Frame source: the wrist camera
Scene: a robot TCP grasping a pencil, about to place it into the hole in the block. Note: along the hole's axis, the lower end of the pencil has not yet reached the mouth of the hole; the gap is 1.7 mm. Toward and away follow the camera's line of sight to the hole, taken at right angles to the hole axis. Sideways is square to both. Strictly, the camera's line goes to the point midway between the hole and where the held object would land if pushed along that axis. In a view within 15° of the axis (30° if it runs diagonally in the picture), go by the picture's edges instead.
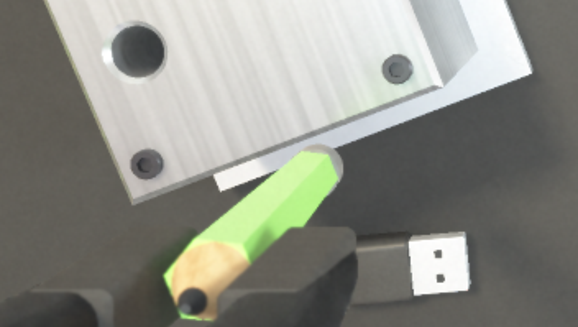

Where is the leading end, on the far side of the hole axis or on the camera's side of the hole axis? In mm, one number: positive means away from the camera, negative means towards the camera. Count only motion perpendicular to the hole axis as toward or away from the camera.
-18
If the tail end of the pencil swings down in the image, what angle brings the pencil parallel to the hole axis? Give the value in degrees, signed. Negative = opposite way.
+1
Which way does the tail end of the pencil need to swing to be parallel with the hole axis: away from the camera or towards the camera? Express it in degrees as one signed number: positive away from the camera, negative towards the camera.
+9
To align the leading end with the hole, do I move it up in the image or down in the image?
Up
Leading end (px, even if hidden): x=318, y=168
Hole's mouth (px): x=135, y=52
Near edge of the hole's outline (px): x=159, y=40
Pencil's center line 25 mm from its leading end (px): x=296, y=191
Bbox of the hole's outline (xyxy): [108, 26, 162, 78]
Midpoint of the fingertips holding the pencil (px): x=243, y=264
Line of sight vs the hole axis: 23°
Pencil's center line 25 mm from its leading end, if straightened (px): x=272, y=208
